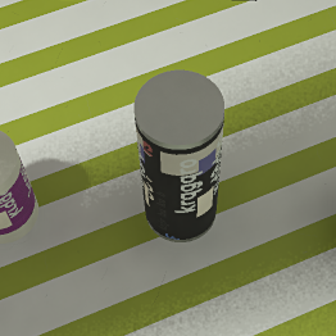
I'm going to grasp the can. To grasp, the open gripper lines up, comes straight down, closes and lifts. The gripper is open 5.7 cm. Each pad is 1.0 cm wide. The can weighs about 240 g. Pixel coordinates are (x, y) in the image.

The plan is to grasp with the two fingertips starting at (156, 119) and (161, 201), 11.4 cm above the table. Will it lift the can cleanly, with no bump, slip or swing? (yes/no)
no
